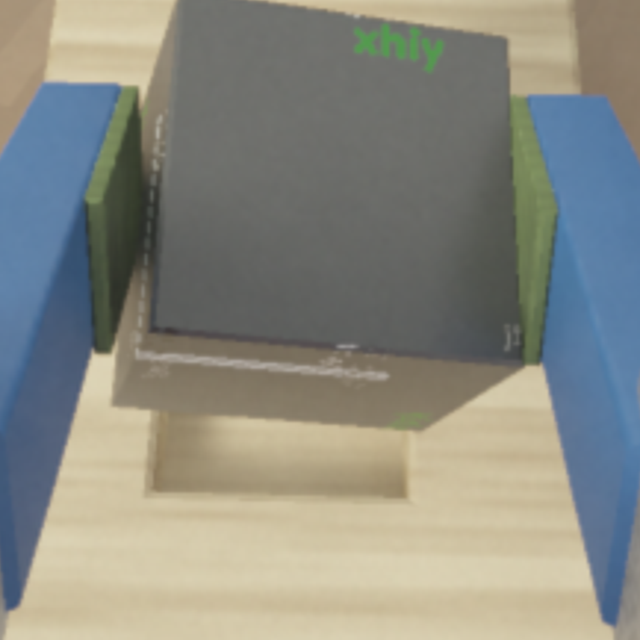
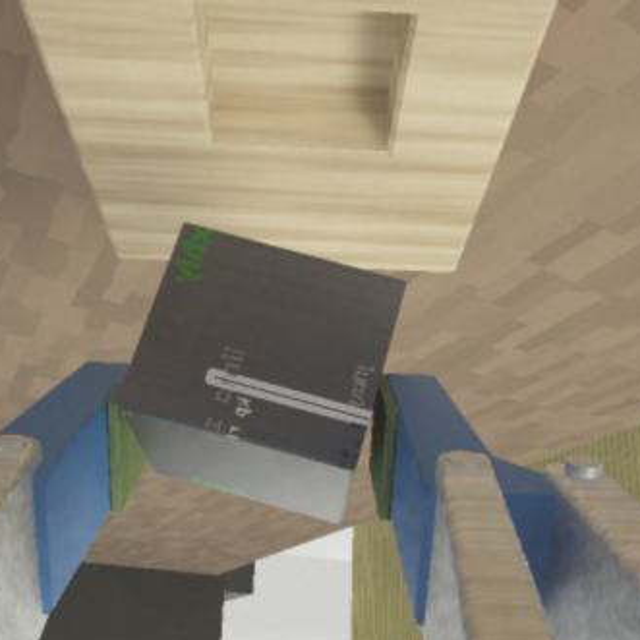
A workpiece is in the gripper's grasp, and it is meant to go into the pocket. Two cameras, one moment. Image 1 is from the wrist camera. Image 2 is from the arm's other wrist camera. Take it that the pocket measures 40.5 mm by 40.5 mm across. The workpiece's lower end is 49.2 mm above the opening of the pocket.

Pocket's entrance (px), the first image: [285, 365]
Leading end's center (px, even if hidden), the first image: [275, 268]
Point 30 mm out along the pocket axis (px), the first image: [282, 311]
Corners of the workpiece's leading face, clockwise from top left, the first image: [143, 117], [413, 152], [415, 427], [114, 403]
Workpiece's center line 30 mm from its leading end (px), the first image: [335, 185]
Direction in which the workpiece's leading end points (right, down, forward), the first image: [-0.25, 0.45, 0.86]
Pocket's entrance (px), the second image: [300, 89]
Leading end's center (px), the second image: [294, 303]
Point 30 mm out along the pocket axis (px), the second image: [295, 215]
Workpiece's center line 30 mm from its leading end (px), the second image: [249, 447]
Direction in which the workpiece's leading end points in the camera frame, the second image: [0.26, -0.92, 0.30]
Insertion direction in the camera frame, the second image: [0.03, -0.96, 0.29]
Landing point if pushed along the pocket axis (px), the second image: [303, 89]
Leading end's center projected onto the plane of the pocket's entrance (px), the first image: [282, 365]
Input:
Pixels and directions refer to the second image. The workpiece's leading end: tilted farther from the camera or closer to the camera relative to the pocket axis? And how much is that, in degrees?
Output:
0°
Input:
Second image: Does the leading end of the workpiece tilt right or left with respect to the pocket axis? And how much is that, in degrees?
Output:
Right, 14°
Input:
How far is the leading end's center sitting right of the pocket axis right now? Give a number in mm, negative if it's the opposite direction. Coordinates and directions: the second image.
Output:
0.5
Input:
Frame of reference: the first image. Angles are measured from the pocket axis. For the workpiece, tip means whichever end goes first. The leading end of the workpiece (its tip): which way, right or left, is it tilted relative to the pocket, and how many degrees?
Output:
Left, 14°
